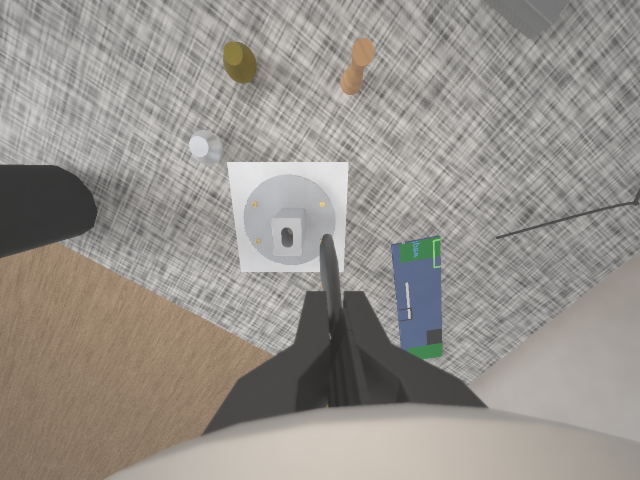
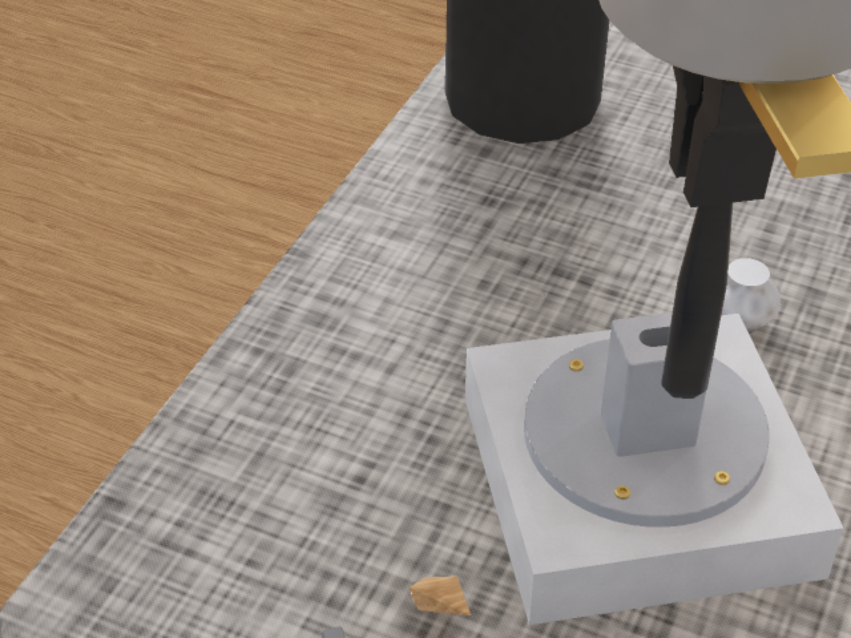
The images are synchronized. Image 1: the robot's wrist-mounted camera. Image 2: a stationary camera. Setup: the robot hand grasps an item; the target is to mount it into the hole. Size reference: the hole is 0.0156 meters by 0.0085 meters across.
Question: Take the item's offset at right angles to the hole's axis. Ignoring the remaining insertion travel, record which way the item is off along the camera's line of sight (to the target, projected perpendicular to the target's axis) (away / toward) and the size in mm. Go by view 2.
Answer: Toward, 26.8 mm
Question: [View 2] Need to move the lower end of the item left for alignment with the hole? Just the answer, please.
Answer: yes
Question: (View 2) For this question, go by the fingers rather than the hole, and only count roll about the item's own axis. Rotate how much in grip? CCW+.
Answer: +16°
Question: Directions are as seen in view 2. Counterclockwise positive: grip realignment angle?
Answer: +16°
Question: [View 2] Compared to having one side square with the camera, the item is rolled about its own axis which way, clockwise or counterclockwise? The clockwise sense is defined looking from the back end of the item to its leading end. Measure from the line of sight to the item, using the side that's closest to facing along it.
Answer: counterclockwise
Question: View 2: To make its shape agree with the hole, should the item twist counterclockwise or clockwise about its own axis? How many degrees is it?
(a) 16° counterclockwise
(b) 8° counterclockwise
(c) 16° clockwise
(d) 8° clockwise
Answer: a
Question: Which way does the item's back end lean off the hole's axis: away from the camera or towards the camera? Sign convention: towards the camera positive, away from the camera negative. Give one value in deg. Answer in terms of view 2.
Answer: 0
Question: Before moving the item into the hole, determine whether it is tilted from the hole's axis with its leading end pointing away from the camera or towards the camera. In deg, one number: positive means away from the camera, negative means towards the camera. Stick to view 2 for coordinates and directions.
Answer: 0
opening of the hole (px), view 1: [287, 237]
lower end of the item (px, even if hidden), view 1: [325, 241]
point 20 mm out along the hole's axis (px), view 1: [283, 246]
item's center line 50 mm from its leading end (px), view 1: [329, 271]
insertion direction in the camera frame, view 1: [0.00, -0.34, 0.94]
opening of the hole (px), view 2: [662, 336]
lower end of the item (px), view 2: [683, 393]
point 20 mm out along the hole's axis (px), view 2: [669, 291]
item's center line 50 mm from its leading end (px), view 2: [703, 274]
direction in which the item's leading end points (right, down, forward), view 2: [-0.01, 0.73, 0.69]
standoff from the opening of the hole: 2.5 mm
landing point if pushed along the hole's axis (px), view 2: [682, 398]
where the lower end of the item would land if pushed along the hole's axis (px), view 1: [325, 240]
